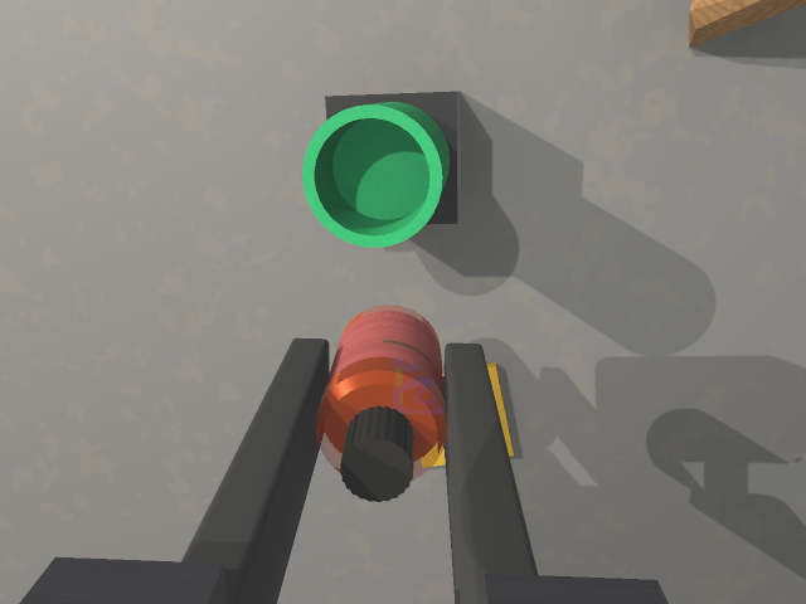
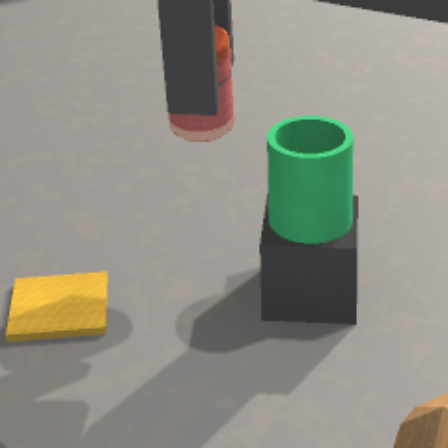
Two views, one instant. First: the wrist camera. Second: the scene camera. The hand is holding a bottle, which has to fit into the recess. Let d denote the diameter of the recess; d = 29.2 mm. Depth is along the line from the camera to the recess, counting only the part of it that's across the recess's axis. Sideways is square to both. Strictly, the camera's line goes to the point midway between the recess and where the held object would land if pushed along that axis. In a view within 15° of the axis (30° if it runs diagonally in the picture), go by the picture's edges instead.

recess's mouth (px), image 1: (371, 178)
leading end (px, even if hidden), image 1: (390, 349)
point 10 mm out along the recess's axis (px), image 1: (364, 184)
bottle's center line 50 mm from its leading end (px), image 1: (378, 456)
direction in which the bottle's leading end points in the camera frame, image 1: [0.03, -0.31, 0.95]
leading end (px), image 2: (202, 126)
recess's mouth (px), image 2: (310, 136)
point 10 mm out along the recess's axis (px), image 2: (309, 114)
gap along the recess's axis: 5 mm
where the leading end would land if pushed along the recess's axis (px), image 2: (202, 137)
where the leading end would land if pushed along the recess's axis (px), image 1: (392, 342)
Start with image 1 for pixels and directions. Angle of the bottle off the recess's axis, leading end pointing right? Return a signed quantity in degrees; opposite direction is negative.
-5
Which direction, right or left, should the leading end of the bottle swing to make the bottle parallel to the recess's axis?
right
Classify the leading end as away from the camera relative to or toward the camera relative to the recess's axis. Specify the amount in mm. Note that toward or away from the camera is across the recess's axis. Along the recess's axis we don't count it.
away, 36 mm
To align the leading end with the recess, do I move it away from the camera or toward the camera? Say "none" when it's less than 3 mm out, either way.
toward
